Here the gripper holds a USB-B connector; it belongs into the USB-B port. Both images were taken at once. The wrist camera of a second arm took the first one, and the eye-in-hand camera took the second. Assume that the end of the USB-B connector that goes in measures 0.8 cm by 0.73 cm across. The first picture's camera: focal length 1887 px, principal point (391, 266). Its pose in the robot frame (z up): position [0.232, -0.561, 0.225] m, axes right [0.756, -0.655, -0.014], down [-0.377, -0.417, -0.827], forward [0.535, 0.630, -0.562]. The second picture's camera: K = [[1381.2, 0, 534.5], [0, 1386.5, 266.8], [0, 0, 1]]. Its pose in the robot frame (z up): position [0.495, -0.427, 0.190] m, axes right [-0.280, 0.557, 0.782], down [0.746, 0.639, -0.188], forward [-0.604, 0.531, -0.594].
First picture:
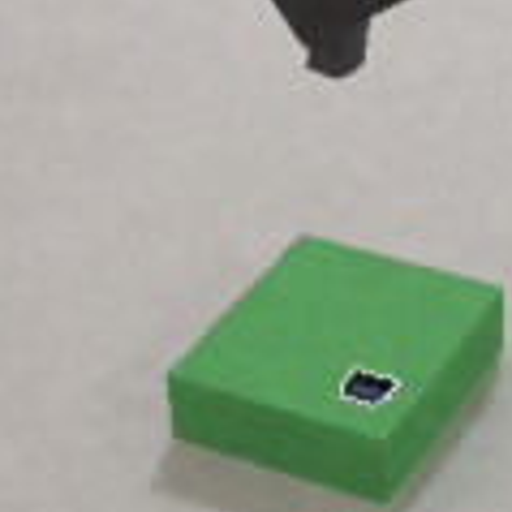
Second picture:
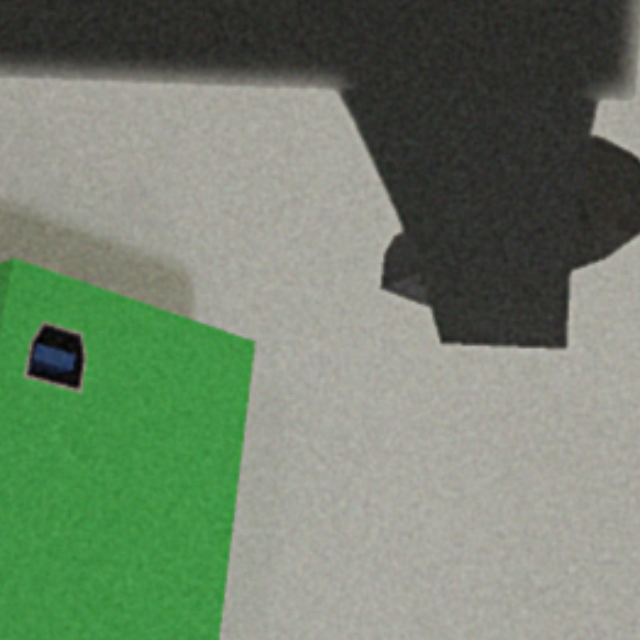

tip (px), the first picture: (332, 65)
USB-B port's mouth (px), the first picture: (367, 387)
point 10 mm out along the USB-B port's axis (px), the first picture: (366, 343)
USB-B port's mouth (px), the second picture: (57, 355)
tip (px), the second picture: (408, 271)
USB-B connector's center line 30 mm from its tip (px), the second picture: (586, 197)
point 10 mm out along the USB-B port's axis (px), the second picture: (99, 345)
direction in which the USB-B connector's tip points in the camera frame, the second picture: [-0.68, 0.26, 0.69]
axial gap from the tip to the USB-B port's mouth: 65.6 mm
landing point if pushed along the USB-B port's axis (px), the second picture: (84, 354)
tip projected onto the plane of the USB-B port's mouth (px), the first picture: (343, 385)
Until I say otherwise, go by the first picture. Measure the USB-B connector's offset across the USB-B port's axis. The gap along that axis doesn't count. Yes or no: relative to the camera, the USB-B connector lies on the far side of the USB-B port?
Yes
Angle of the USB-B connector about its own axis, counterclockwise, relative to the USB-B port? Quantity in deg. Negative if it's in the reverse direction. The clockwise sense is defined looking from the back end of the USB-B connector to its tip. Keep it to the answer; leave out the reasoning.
-2
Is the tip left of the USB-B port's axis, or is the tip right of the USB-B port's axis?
left
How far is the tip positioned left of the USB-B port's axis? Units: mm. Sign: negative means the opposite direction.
4.3
